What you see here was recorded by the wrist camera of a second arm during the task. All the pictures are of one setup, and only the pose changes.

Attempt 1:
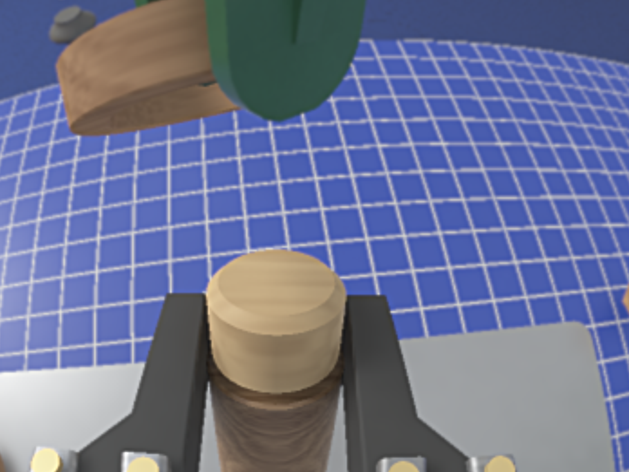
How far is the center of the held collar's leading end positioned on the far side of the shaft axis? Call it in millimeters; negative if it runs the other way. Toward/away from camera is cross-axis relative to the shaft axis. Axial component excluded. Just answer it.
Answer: -3.6
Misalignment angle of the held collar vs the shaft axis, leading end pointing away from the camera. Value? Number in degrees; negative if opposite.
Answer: -20
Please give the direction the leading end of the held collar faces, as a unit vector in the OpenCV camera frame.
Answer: [0.20, 0.92, 0.34]

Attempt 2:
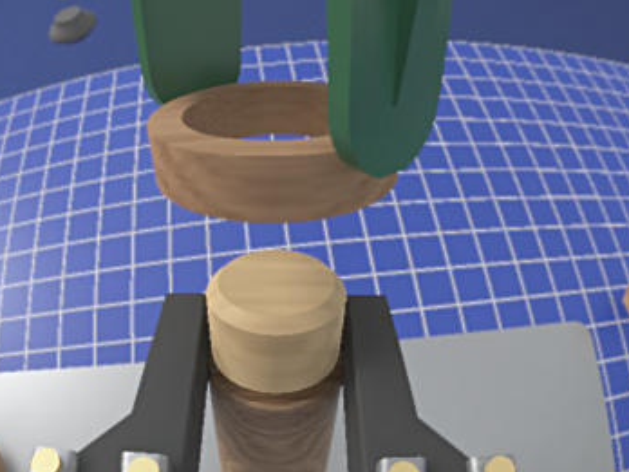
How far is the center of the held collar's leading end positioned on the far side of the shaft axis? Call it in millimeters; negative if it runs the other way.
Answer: 0.0
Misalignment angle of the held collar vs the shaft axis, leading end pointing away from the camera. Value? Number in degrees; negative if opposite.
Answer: 3
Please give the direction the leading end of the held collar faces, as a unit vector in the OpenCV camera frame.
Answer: [0.05, 0.72, 0.69]
